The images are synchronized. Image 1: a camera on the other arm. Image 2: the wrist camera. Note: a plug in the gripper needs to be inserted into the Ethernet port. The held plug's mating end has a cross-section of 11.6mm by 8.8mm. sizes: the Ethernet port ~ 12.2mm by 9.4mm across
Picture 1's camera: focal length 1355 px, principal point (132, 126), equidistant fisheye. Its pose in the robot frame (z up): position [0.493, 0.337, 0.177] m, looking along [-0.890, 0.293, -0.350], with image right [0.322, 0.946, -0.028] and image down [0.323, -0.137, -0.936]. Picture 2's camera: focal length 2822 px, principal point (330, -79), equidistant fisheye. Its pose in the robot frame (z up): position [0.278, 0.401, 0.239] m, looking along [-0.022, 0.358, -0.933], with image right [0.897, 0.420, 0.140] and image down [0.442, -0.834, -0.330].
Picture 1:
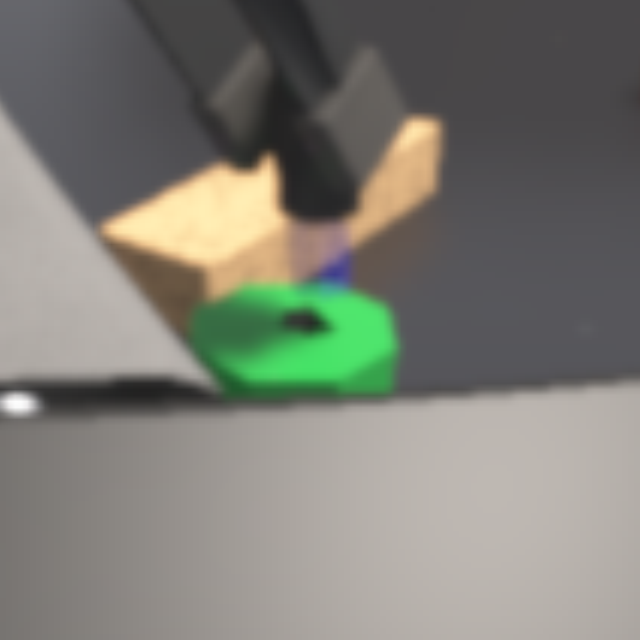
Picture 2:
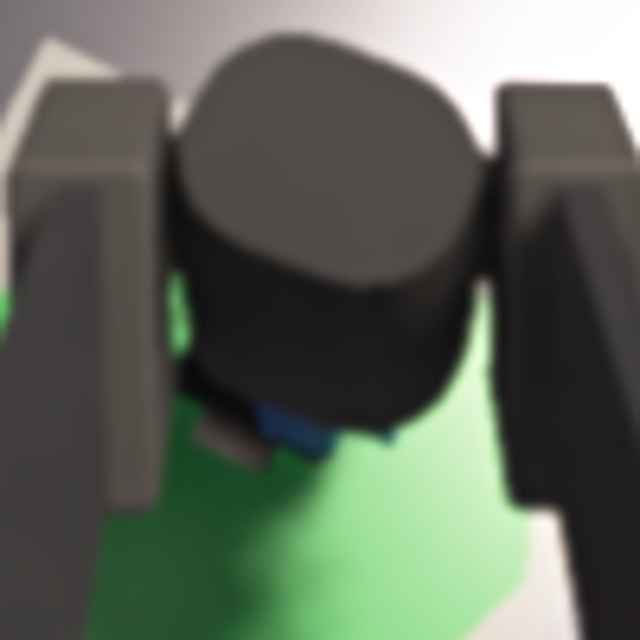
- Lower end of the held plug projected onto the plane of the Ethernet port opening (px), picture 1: (319, 327)
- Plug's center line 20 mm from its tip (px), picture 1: (316, 187)
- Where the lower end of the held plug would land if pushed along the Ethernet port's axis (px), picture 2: (312, 395)
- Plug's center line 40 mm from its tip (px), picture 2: (330, 184)

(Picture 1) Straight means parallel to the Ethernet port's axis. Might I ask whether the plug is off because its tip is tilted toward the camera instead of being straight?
Yes
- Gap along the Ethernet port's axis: 8.7 mm
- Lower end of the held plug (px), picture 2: (330, 373)
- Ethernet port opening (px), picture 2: (264, 381)
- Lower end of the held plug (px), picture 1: (320, 288)

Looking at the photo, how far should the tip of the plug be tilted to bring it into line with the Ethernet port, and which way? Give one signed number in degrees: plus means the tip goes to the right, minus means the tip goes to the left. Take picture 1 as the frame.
-4°

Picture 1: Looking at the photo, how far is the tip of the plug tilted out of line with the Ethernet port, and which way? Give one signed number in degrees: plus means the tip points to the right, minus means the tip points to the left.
4°

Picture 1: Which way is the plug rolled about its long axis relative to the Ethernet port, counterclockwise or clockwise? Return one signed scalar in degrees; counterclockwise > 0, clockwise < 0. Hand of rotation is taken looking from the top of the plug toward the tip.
2
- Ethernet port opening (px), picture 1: (308, 320)

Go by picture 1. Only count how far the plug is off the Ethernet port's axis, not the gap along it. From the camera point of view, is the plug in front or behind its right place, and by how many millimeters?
In front, 2.8 mm
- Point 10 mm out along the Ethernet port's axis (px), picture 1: (310, 275)

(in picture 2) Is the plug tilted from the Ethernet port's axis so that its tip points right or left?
Right

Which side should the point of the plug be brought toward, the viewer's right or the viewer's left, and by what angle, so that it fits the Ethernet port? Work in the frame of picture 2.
The viewer's left, 8°
